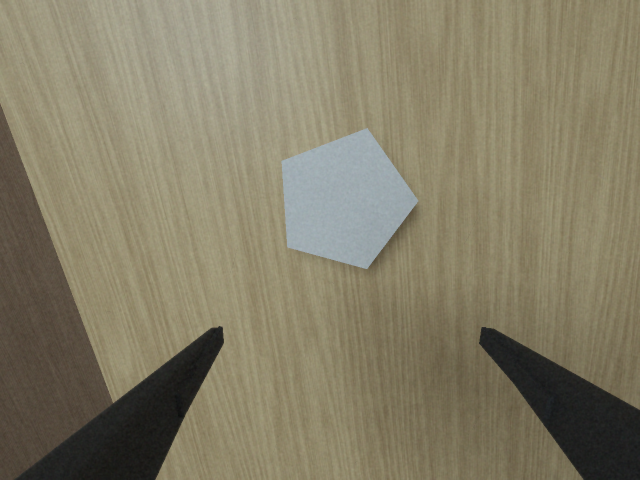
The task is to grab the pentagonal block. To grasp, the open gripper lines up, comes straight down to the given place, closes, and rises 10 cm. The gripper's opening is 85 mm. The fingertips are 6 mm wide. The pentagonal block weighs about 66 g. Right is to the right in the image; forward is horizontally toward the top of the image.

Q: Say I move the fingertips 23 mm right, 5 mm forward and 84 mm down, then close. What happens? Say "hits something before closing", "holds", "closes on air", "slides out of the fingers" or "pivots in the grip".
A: hits something before closing

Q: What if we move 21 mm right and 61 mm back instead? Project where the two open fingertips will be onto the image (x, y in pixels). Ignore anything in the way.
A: (291, 475) and (513, 476)

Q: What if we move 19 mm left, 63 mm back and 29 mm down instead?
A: (214, 417) and (392, 418)

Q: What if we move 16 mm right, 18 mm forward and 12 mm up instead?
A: (262, 302) and (569, 303)

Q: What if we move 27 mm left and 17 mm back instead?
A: (151, 377) and (396, 378)

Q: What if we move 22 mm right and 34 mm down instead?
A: (297, 291) and (489, 291)

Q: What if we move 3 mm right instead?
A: (231, 334) and (487, 334)

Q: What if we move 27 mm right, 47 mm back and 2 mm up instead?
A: (305, 452) and (539, 452)

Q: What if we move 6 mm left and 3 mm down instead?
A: (209, 329) and (457, 329)
